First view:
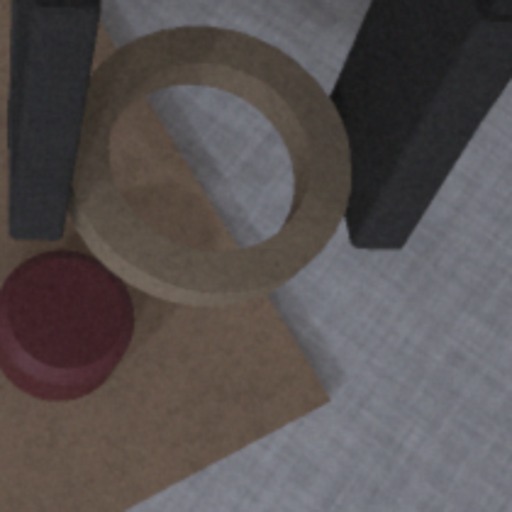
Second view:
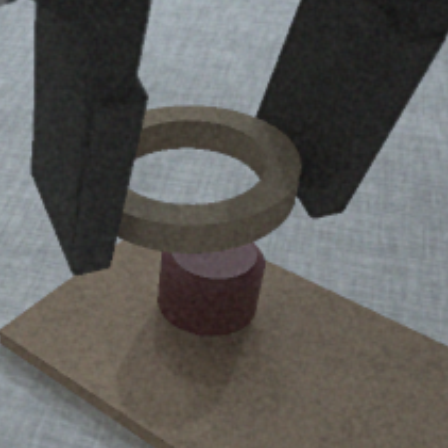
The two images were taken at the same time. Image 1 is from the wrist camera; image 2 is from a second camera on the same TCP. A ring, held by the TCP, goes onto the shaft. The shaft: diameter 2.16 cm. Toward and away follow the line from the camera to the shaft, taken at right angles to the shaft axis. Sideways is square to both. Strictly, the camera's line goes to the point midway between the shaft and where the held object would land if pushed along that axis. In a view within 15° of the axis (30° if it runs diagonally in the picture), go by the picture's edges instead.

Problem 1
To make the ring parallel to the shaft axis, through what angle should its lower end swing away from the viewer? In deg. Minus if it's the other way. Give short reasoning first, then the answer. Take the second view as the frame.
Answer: Lower end at (186, 188)
10 mm back along its center line: (189, 137)
If it were straight, that would be at (191, 137)
The difference has a component of 0.5 px toward the viewer
At about 3.15 px/mm, that's 0.5 / 3.15 = 0.2 mm
Its top leans asin(0.2 / 10) = 1° that way, so its lower end points away from the viewer
Answer: -1
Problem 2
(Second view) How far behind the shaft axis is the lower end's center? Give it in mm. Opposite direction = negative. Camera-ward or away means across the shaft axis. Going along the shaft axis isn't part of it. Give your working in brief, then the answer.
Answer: The second view: lower end at (186, 188), shaft at (213, 251)
The first view: lower end at (197, 173), shaft at (66, 312)
Let g be the gap along the axis, d the offset away from the second view's camera, and s the offset to the right in the second view
s ≈ -6.6 mm
In the second view it looks 10.2 mm out along the axis: 0.79 g + 0.61 d + 0.01 s = 10.2
In the first view it looks 23.1 mm out along the axis: 0.31 g - 0.94 d + 0.17 s = 23.1
Solving: g = 26.2 mm, d = -17.1 mm
Answer: -17.1
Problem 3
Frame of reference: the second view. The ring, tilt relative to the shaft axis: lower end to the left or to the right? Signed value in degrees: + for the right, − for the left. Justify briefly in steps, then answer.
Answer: Lower end at (186, 188)
10 mm back along its center line: (189, 137)
If it were straight, that would be at (191, 137)
The difference has a component of 2.2 px to the left
At about 6.13 px/mm, that's 2.2 / 6.13 = 0.4 mm
Its top leans asin(0.4 / 10) = 2° that way, so its lower end points to the right
Answer: +2
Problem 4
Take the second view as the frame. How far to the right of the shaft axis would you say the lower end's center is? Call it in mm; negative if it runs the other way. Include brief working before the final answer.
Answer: Lower end at (186, 188), shaft at (213, 251)
Gap along the axis ≈ 26.3 mm
Pushed straight on, it lands at (174, 301)
Its miss has a component of 33.1 px to the left
Scale that way ≈ 5.03 px/mm
Offset = 33.1 / 5.03 = 6.6 mm
Answer: -6.6
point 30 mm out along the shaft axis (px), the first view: (92, 243)
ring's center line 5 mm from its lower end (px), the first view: (208, 157)
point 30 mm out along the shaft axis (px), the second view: (232, 122)
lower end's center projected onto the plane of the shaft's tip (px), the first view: (158, 243)
